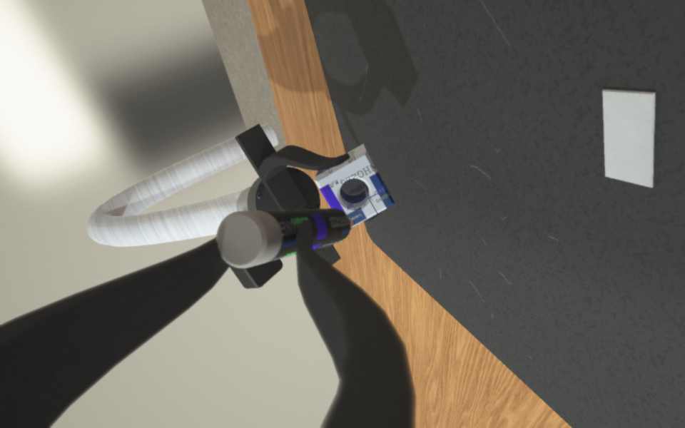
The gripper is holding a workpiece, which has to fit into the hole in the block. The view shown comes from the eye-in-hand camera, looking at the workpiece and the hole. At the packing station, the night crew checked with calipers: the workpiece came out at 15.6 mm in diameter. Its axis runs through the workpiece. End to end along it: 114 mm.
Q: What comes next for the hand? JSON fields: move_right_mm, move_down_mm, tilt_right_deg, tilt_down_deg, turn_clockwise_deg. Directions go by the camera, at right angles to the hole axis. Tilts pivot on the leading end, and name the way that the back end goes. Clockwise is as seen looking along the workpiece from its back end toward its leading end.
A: {"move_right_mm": 0.9, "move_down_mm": -10.7, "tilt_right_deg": 17, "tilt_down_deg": 13, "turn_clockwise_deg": 0}
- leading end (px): (353, 222)
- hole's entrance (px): (354, 193)
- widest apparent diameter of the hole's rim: 30 px
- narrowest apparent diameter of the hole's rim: 29 px
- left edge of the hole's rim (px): (339, 193)
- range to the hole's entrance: 24.2 cm
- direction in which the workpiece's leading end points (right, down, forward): [0.29, -0.02, 0.96]
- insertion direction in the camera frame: [0.01, -0.26, 0.97]
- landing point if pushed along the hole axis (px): (352, 211)
